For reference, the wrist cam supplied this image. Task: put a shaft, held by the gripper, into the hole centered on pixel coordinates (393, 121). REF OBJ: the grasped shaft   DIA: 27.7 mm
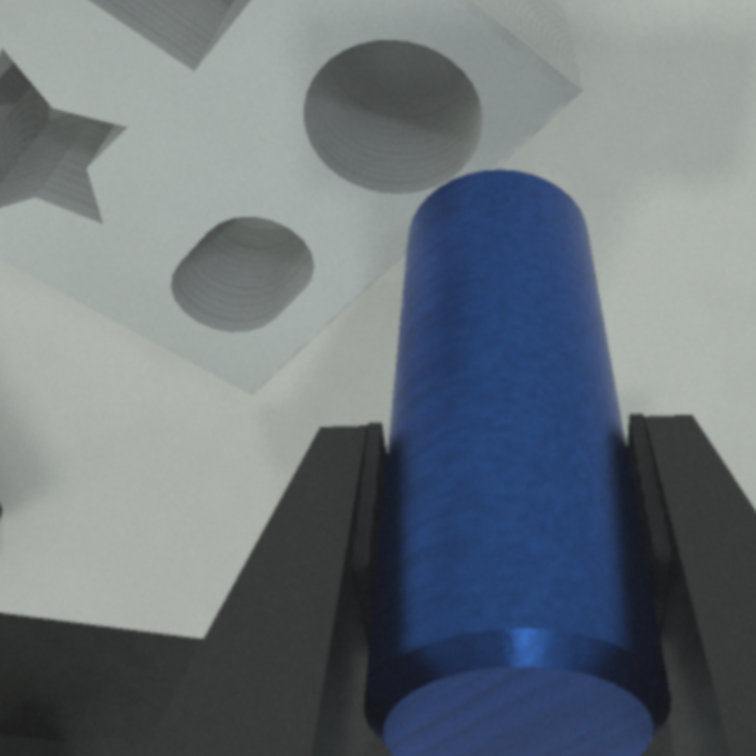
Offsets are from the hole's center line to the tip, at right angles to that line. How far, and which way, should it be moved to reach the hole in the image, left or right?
17.7 mm left
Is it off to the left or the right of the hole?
right
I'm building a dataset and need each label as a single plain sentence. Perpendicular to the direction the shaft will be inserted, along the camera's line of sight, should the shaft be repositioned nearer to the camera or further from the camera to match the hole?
It should be repositioned nearer to the camera.
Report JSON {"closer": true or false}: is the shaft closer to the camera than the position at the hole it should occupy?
{"closer": false}
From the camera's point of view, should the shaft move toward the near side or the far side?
Toward the near side.
